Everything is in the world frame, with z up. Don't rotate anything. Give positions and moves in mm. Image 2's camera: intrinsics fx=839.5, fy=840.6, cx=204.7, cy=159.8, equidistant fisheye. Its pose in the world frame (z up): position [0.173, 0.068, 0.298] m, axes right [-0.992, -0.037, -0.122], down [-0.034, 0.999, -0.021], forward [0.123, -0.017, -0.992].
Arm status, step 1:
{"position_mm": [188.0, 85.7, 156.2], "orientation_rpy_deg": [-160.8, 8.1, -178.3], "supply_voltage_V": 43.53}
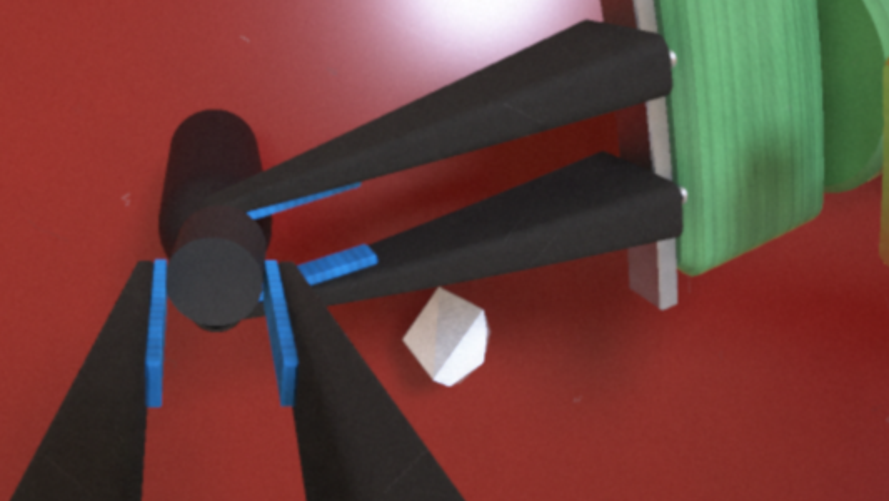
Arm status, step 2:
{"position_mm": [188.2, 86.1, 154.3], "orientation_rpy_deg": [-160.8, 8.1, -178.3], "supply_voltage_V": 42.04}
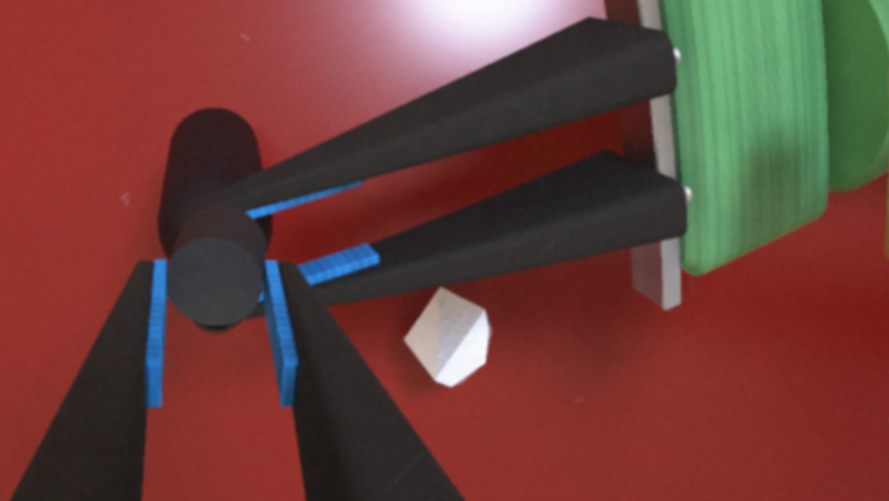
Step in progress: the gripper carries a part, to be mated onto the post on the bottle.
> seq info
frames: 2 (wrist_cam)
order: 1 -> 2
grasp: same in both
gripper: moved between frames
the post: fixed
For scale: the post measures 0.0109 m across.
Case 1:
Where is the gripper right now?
[188.2, 86.1, 154.3]
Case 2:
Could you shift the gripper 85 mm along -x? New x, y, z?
[103.2, 86.1, 154.3]
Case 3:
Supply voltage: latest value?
42.04 V
